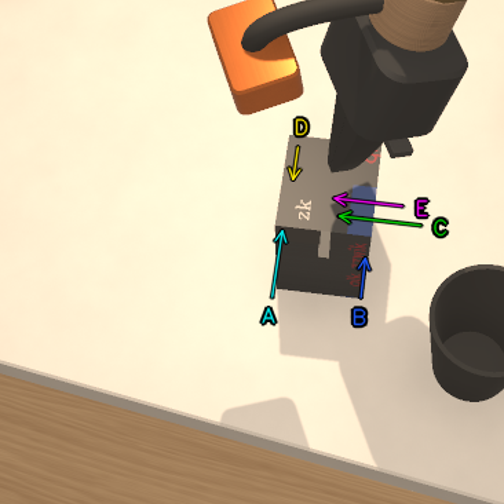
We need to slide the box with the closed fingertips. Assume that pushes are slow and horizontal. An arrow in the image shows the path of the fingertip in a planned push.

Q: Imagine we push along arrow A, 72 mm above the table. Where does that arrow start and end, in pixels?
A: From (272, 297) to (282, 230)

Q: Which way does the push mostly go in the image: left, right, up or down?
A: up

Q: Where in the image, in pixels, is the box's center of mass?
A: (327, 219)

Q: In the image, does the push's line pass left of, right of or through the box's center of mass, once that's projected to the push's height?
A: Left of it

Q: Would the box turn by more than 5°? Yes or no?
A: Yes
